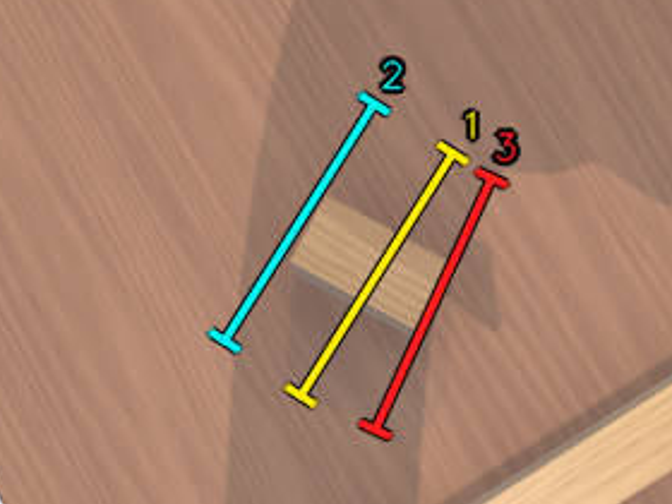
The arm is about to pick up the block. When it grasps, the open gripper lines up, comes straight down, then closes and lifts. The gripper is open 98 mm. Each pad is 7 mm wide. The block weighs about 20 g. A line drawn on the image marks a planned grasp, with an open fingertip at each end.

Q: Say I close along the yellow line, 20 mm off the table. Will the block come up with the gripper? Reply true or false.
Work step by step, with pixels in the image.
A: Open fingertips: (300, 395) and (452, 153)
Way in: clear.
The fingers overlap it by 6 mm from their tips.
Width at the pads: 25 mm
Once gripped, the pads press on it head-on.
Weight: about 20 g
Center of mass: (373, 270), 2 mm horizontally from the middle of where it's gripped
The pads can hold that.
Answer: true
